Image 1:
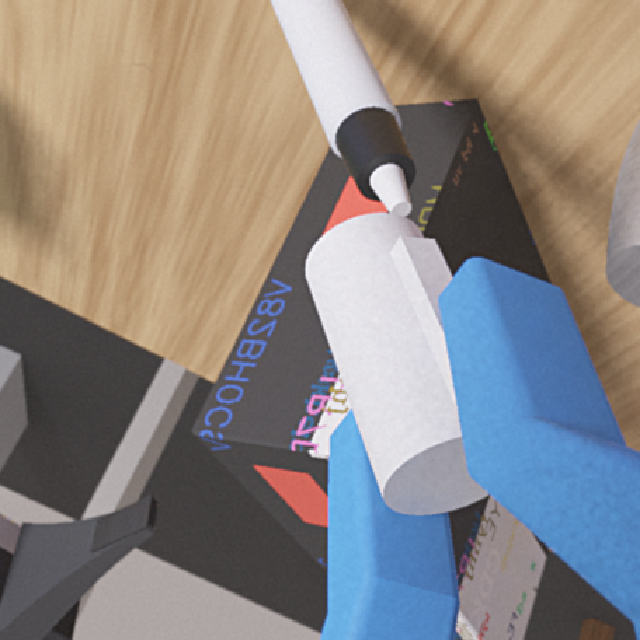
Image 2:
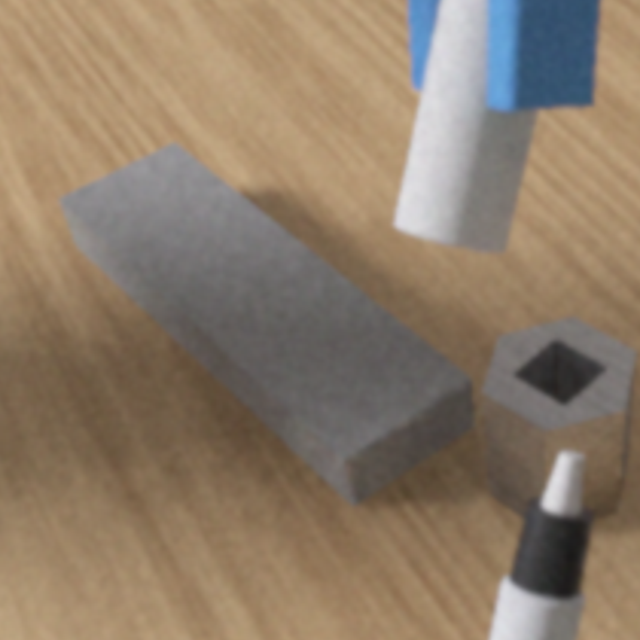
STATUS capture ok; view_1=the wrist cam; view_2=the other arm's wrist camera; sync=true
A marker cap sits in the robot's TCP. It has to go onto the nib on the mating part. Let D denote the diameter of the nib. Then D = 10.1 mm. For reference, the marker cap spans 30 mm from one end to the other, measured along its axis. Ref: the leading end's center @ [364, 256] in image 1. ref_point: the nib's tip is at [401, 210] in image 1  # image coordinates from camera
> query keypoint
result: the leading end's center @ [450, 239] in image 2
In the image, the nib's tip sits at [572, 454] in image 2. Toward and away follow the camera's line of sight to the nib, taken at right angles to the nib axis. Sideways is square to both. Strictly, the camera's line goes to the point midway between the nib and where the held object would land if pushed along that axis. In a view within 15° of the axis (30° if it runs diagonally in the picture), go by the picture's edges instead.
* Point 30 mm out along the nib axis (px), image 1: [471, 364]
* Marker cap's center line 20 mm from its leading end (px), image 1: [419, 394]
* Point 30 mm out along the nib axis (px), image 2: [621, 223]
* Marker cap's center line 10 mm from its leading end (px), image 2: [468, 158]
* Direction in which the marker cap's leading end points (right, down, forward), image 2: [-0.24, 0.93, 0.30]
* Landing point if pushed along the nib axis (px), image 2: [417, 427]
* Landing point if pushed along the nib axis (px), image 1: [314, 132]
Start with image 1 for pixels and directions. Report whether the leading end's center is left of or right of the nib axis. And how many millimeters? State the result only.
6.6 mm left
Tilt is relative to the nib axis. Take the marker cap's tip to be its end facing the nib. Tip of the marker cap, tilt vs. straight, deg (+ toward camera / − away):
3.1°
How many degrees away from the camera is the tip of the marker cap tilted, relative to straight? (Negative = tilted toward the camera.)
-3.1°
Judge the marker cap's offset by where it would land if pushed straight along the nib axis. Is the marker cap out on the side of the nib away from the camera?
No
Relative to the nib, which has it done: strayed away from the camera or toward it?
toward
